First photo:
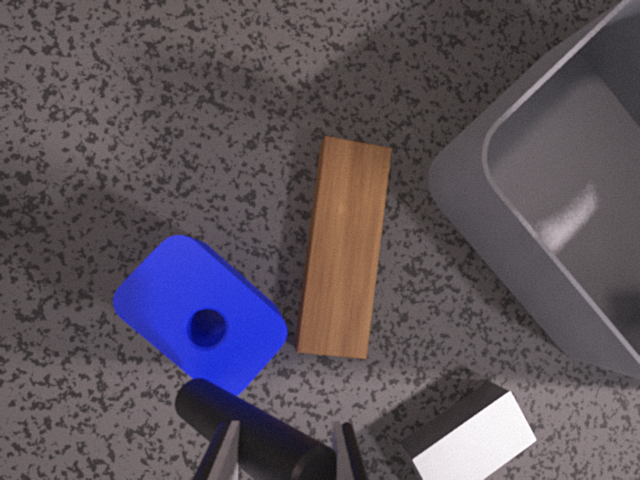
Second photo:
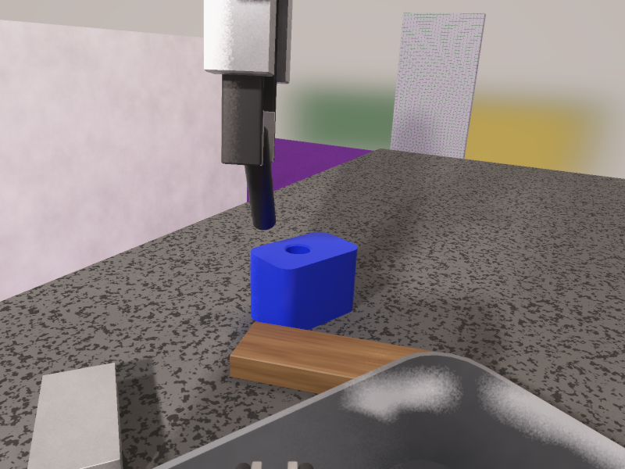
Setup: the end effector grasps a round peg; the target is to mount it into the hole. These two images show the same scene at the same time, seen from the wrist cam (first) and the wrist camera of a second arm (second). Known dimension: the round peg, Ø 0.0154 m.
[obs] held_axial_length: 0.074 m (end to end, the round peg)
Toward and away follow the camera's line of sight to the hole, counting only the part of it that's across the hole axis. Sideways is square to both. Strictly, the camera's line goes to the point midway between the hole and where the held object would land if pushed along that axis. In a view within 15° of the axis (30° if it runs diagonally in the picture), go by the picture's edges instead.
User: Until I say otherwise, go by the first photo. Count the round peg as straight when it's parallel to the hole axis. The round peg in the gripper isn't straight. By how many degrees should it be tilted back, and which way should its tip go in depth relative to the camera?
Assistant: 15°, tip toward the camera

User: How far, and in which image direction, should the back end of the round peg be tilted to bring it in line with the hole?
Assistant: 26° to the left

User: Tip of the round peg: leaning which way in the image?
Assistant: Left

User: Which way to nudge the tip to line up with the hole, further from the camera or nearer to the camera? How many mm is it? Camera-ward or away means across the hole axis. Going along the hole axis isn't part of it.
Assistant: 21.7 mm nearer

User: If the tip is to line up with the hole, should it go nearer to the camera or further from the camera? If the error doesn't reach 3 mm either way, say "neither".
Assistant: Nearer
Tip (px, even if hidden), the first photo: (194, 398)
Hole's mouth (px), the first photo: (206, 328)
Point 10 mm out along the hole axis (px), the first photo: (203, 333)
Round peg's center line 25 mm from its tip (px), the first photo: (223, 418)
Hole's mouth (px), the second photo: (297, 248)
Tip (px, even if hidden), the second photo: (264, 222)
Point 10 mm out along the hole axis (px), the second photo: (298, 234)
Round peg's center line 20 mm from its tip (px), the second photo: (261, 201)
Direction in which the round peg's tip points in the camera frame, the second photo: [0.00, 0.65, 0.76]
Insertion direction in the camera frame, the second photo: [-0.04, 0.94, 0.34]
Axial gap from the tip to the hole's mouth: 15.7 mm
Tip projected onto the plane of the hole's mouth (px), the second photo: (264, 244)
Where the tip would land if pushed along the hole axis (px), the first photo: (199, 384)

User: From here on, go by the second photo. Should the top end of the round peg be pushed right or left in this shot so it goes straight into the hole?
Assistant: Right.

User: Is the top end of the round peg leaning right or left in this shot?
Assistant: Left.
